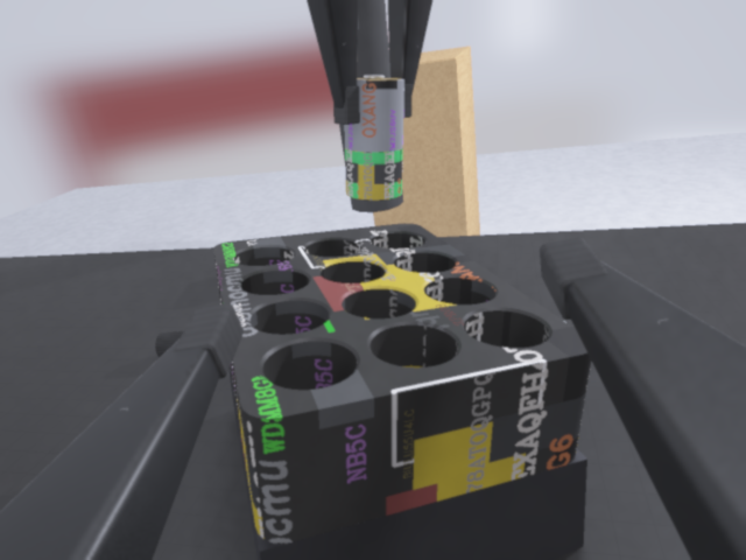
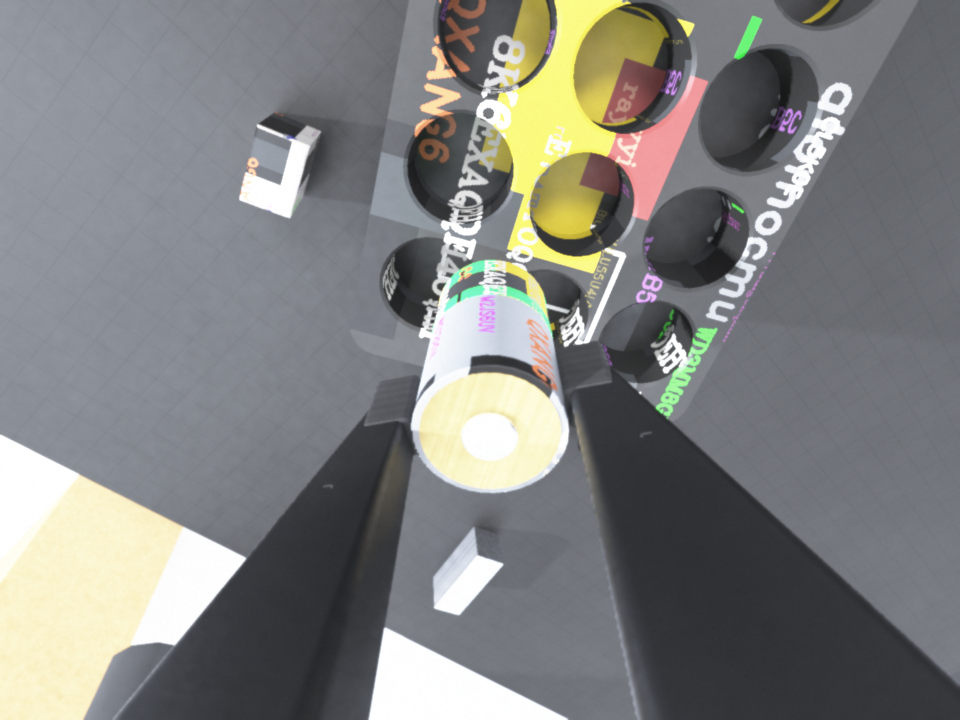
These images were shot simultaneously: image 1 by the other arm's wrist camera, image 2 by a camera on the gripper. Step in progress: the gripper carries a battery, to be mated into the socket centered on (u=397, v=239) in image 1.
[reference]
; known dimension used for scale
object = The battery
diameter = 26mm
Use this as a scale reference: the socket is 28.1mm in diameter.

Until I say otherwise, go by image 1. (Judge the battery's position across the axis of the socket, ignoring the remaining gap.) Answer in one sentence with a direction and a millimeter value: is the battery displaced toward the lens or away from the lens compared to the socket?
It is displaced 14.6 mm toward the lens.
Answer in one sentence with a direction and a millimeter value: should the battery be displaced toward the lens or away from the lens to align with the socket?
It should be displaced 14.6 mm away from the lens.
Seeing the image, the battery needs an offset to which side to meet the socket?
The right
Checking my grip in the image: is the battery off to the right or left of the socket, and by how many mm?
Left, 11.5 mm
